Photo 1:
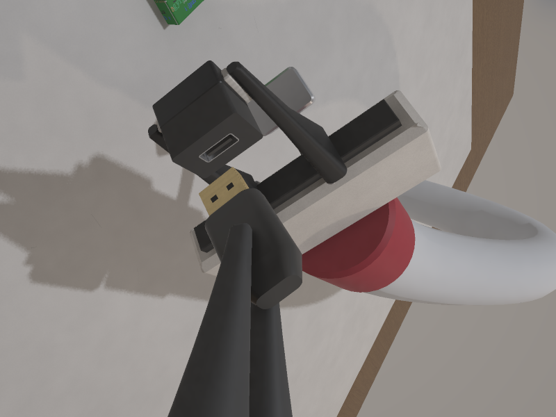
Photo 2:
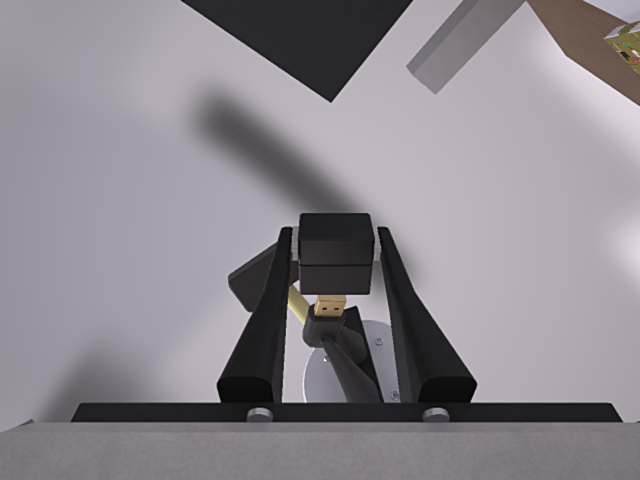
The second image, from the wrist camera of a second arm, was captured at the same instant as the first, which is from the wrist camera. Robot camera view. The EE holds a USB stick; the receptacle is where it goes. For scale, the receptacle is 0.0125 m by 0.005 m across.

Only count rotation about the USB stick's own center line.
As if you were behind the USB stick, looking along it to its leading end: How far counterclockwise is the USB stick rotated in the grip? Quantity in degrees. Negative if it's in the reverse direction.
5
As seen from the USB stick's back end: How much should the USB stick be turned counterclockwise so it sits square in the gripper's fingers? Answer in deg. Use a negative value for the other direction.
-5
